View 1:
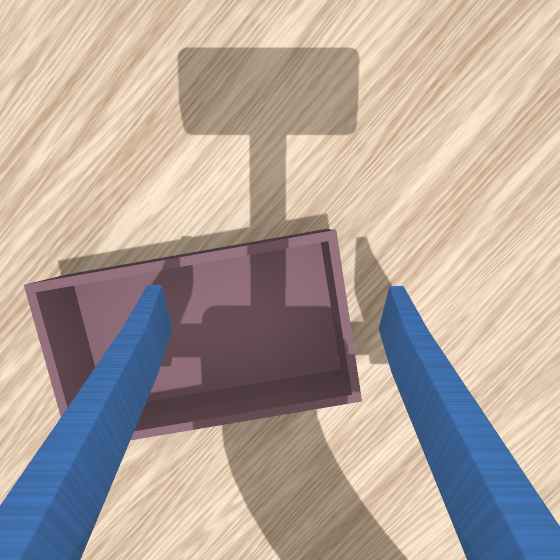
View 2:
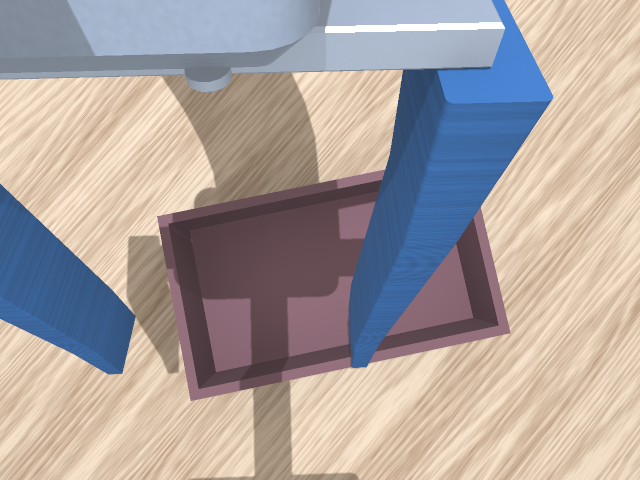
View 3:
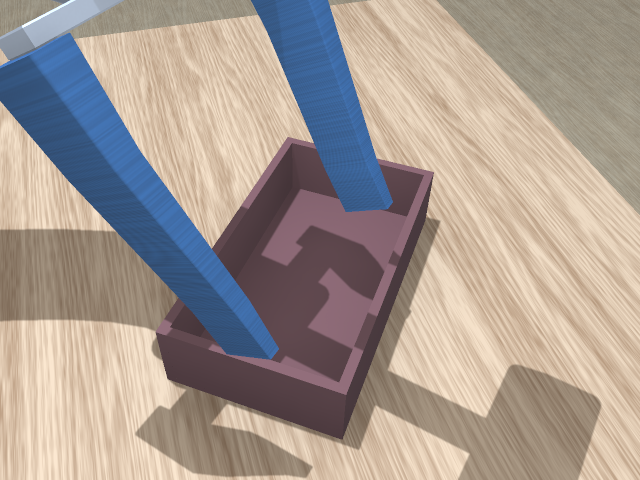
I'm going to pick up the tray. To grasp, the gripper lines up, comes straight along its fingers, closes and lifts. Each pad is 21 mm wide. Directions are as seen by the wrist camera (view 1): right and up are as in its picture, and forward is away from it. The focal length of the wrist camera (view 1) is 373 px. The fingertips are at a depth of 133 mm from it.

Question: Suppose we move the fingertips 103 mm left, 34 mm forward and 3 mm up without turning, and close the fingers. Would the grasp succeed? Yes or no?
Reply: Yes
